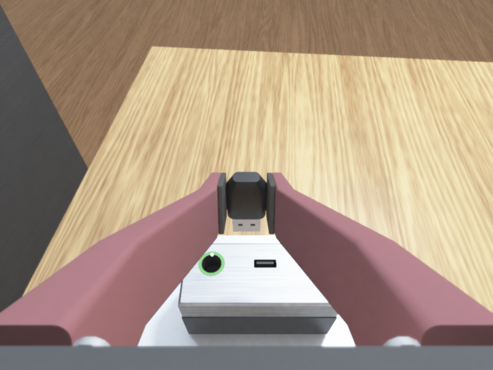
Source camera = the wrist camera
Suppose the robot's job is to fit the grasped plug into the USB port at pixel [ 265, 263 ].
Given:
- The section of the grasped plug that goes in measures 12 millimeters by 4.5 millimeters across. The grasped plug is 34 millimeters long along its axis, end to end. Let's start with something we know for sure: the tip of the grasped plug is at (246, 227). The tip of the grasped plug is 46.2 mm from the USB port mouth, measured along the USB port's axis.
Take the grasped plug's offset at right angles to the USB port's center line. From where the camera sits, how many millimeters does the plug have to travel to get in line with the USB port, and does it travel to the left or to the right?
10 mm, to the right

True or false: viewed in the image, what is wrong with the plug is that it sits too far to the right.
False

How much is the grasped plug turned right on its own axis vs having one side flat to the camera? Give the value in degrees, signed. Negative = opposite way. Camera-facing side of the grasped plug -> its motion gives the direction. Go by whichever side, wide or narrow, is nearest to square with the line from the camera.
0

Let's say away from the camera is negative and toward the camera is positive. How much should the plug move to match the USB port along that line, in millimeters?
-6 mm

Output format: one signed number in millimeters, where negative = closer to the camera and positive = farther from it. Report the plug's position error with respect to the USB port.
-6

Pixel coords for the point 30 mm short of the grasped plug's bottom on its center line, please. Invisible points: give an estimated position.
(246, 184)

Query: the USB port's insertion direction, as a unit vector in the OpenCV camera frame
[0.00, 0.63, 0.77]

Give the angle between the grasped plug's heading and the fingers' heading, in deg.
55°

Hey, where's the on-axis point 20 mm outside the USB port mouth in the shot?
(266, 245)

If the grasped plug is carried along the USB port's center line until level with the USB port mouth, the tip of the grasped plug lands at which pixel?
(246, 273)

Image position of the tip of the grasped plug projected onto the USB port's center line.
(269, 216)

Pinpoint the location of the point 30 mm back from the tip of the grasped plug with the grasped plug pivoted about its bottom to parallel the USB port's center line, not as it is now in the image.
(246, 184)
